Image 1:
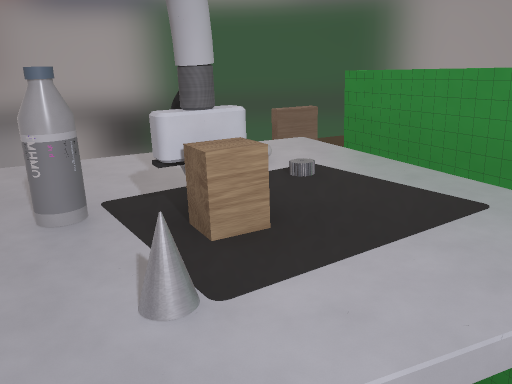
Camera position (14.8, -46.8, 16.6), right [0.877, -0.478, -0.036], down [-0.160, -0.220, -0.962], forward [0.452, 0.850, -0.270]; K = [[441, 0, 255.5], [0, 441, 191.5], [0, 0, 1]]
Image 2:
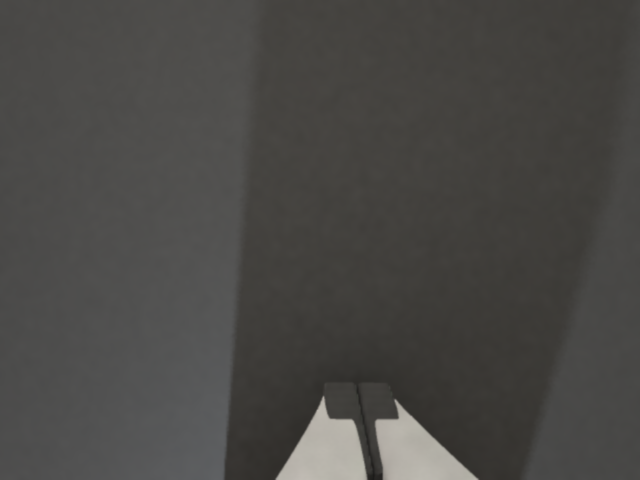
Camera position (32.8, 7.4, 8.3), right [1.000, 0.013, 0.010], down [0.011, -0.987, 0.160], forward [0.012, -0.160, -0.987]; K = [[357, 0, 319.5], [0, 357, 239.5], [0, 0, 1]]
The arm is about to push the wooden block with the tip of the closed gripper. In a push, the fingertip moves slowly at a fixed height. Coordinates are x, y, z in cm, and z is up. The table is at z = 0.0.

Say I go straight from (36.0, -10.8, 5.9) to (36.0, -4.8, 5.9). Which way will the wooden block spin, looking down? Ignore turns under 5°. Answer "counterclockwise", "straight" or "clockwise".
counterclockwise
